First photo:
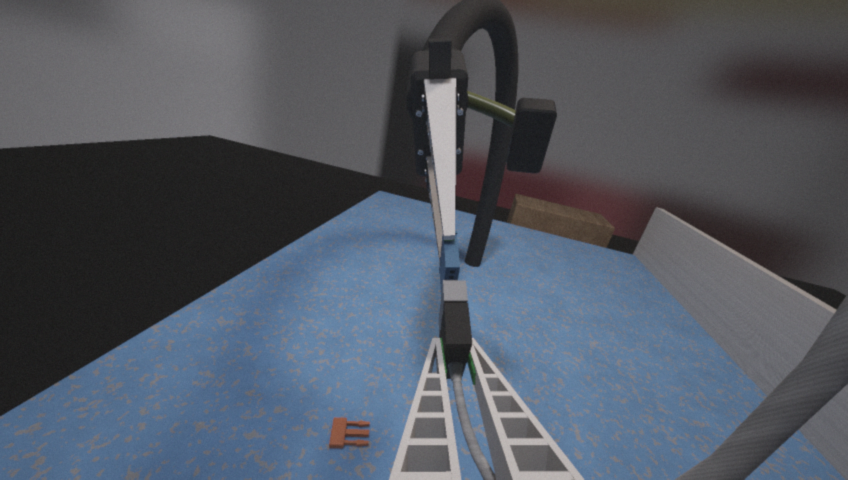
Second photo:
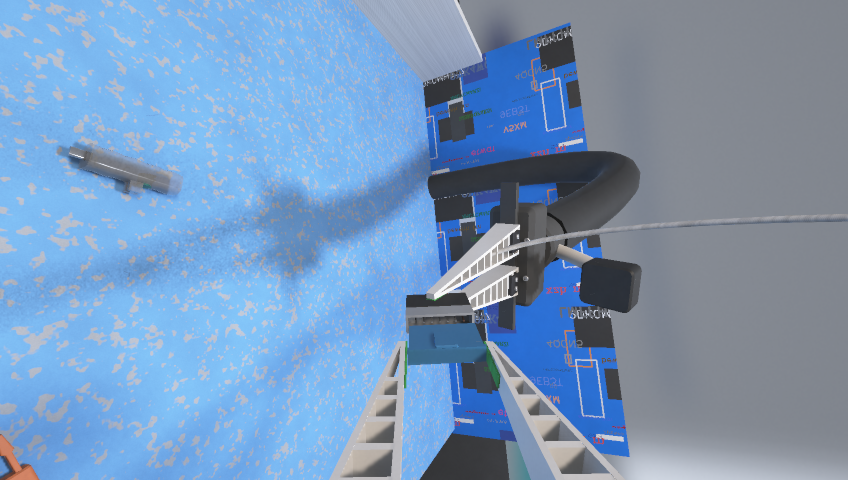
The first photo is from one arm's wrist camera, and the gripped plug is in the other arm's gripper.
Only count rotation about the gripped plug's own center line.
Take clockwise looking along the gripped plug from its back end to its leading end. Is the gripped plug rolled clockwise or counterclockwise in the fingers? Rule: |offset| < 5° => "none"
none
